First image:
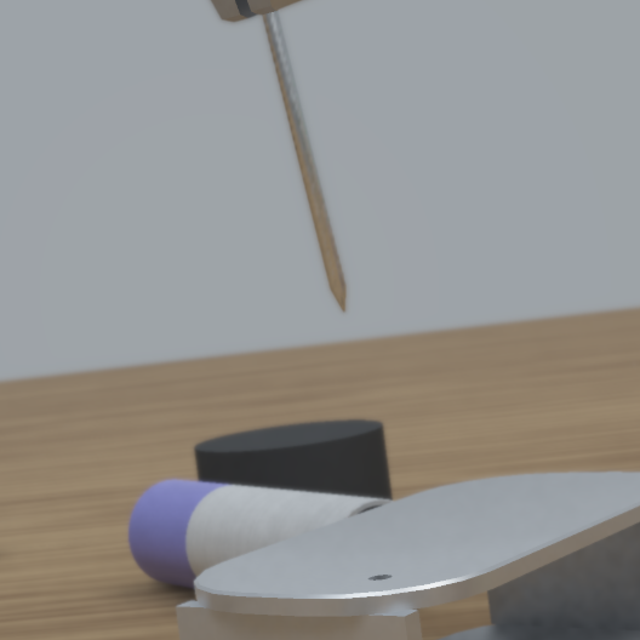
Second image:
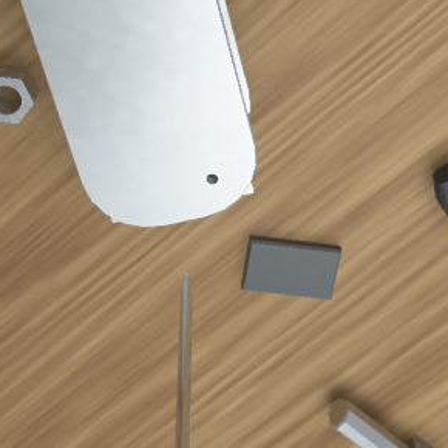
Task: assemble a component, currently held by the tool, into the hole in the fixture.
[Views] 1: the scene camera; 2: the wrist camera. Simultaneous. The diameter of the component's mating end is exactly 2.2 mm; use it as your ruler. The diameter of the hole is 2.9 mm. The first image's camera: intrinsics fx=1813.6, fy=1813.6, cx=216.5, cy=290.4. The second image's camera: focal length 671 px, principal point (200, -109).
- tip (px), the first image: (344, 312)
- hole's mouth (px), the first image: (380, 577)
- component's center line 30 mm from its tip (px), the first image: (285, 77)
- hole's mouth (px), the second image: (212, 179)
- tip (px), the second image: (187, 272)
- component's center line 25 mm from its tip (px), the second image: (182, 420)
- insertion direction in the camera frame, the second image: [0.00, -0.23, 0.97]
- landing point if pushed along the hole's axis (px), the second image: (189, 163)
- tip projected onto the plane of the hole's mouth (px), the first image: (376, 567)

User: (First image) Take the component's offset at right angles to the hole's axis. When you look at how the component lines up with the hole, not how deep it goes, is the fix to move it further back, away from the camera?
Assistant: No

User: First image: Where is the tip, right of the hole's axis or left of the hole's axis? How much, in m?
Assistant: 0.000 m

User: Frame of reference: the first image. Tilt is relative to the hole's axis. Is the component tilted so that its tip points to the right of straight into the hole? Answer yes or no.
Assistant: yes

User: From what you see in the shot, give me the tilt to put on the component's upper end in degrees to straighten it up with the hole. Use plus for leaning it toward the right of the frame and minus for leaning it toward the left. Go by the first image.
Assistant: 6.7°

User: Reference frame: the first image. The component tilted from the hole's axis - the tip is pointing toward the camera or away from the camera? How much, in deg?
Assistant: away, 5.2 deg

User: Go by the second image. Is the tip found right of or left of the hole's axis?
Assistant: left
